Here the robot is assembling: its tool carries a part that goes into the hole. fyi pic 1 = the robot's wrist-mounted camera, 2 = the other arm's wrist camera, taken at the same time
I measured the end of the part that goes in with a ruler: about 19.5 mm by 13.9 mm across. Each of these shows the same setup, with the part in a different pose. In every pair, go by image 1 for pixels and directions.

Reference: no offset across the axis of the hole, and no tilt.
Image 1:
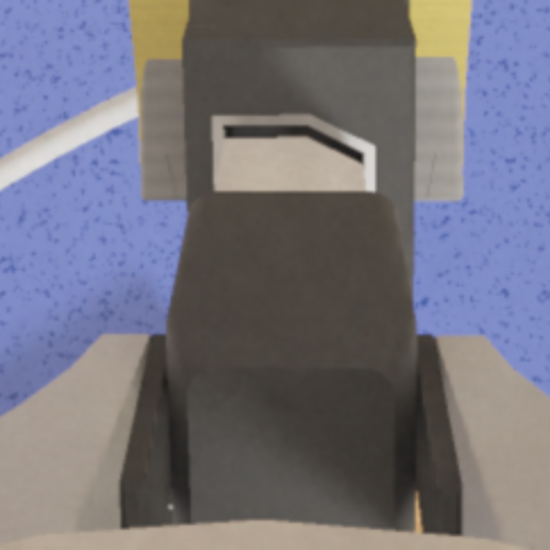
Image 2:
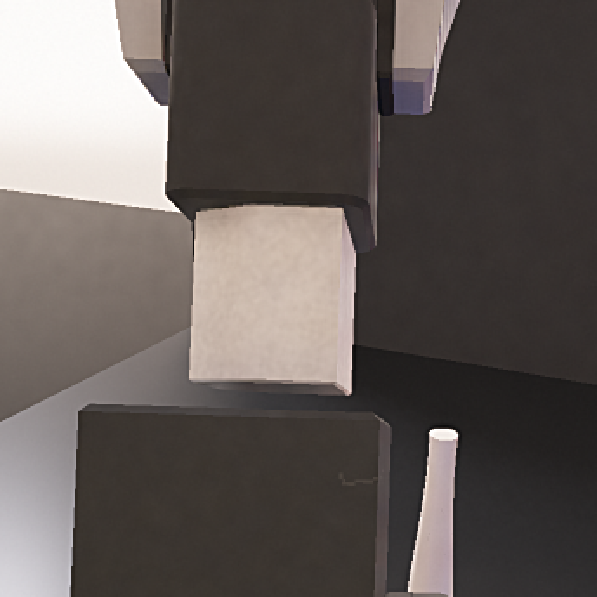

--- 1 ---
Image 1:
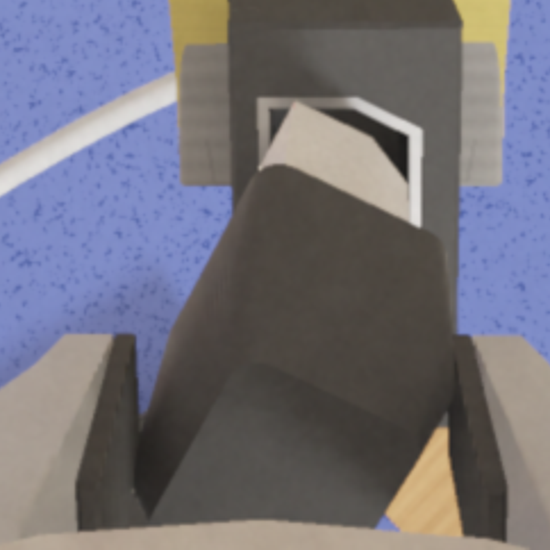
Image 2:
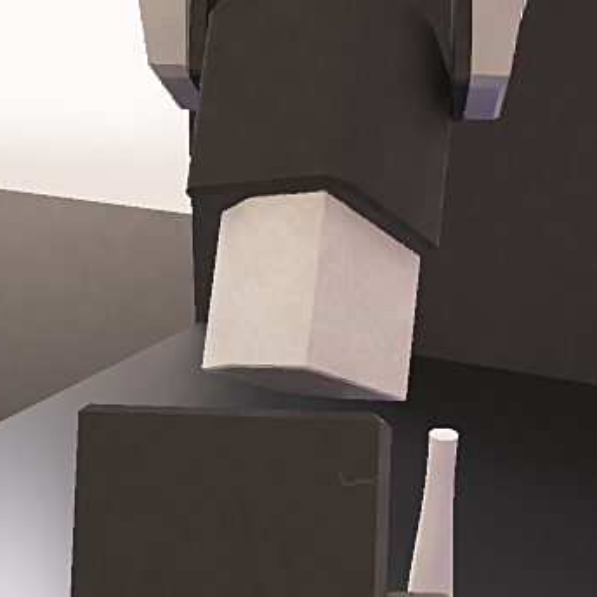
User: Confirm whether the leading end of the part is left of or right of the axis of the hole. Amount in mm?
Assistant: left, 3 mm
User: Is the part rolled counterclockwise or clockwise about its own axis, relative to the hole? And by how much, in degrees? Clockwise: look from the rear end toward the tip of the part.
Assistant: clockwise, 27°
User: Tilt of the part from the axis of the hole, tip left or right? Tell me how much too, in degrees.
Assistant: right, 4°
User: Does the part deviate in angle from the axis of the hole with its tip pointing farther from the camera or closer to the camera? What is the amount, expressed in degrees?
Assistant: closer, 4°
